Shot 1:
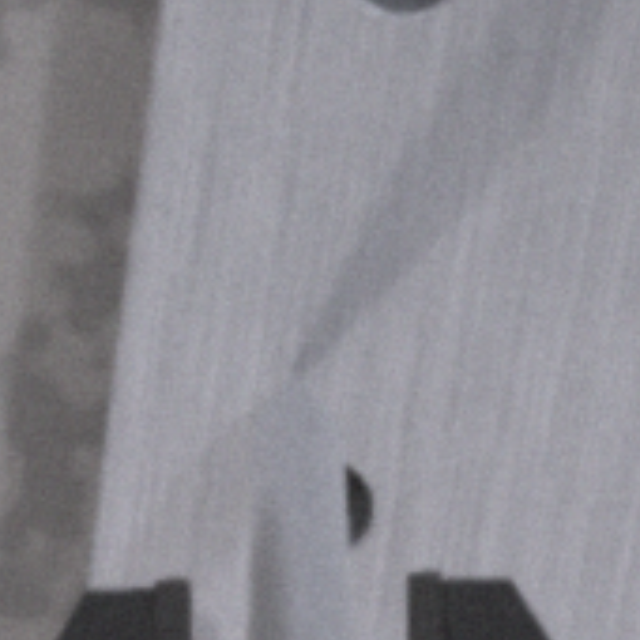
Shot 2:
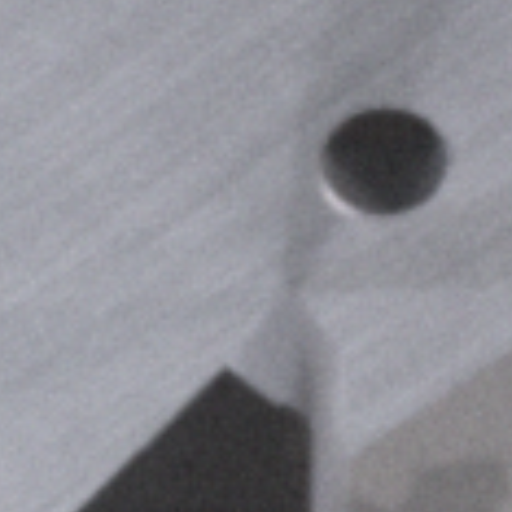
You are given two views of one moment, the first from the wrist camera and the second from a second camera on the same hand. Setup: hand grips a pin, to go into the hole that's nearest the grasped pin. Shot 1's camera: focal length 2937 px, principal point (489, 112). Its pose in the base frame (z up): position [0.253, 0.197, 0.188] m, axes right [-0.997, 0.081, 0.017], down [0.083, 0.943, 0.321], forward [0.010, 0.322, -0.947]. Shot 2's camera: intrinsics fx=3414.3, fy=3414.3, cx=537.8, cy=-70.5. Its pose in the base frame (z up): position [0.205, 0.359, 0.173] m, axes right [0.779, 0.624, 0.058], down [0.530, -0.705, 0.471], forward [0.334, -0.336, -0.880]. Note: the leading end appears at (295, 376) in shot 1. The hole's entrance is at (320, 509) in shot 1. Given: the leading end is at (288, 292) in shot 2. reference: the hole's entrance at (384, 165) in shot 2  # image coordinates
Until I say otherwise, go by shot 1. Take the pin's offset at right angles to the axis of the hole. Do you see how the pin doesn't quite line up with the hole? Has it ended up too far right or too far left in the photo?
It's ended up too far left.
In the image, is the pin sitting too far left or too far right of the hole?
Left
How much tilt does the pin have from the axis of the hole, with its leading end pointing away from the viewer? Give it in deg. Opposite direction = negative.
-4
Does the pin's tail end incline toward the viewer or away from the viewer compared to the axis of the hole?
Away
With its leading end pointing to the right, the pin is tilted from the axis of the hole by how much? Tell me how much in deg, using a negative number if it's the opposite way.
-3
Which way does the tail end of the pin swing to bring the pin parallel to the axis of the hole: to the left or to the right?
Left
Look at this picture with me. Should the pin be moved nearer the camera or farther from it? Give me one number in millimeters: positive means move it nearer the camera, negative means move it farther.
-9.3 mm
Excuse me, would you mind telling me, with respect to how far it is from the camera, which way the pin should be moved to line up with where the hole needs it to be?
Farther from the camera
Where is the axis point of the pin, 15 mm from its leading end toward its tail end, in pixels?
(297, 495)
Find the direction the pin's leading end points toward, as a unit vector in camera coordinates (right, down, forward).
[-0.07, -0.39, 0.92]
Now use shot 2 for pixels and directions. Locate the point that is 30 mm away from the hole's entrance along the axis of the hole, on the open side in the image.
(396, 506)
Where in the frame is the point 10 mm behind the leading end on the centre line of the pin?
(289, 384)
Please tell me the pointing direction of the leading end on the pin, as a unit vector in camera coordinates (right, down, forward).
[-0.07, -0.39, 0.92]
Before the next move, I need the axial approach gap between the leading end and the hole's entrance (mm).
0.2
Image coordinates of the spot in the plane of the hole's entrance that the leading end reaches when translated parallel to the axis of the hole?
(289, 290)
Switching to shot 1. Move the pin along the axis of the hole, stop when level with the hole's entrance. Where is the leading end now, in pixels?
(295, 374)
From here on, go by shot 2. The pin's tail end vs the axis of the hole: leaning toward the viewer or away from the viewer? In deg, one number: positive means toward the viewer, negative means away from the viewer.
5
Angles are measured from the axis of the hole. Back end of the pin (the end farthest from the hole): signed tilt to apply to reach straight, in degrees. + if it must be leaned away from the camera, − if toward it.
5°
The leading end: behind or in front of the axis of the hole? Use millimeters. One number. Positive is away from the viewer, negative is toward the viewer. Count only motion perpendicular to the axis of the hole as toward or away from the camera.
8.0
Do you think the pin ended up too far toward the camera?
No
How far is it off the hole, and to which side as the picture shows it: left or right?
5.3 mm to the left
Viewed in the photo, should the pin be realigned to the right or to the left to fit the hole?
Right
